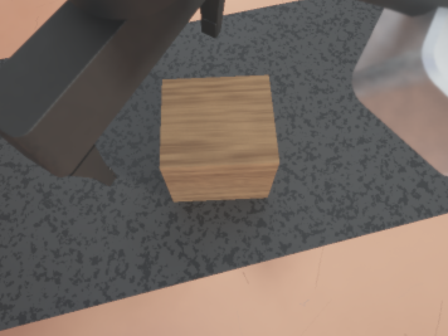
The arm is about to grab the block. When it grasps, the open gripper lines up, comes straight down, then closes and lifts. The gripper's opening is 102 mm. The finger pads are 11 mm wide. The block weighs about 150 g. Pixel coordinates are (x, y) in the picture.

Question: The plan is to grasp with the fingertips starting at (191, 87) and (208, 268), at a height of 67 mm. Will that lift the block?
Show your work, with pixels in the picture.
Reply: Way in: a finger hits the block at (182, 83).
Answer: No.
